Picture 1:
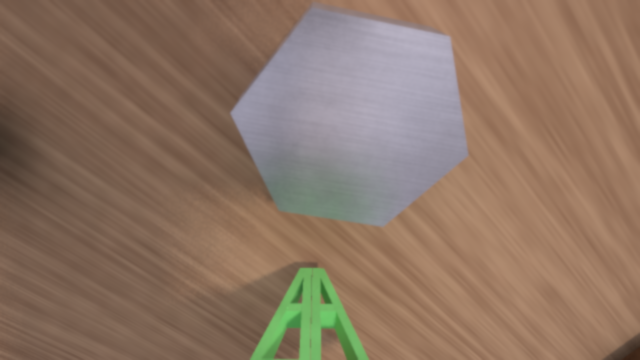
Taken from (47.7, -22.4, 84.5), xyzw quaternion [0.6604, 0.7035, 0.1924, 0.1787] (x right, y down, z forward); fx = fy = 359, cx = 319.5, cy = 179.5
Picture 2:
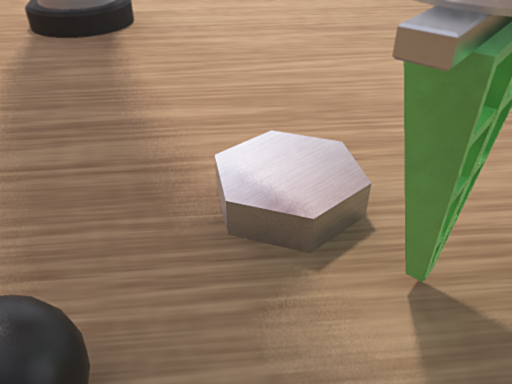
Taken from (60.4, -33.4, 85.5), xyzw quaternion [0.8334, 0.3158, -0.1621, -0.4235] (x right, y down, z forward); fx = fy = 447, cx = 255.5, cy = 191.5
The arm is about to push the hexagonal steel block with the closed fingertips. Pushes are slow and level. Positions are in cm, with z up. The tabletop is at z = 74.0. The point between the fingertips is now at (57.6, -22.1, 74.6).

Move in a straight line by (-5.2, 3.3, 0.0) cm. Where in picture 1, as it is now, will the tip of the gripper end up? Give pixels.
(430, 154)

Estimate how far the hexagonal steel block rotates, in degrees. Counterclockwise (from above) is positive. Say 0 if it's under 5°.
35

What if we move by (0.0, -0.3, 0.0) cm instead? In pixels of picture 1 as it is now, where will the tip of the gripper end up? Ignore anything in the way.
(304, 273)

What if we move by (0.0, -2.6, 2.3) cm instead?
(230, 322)

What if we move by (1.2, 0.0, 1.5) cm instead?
(309, 328)

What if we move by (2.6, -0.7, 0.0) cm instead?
(292, 318)
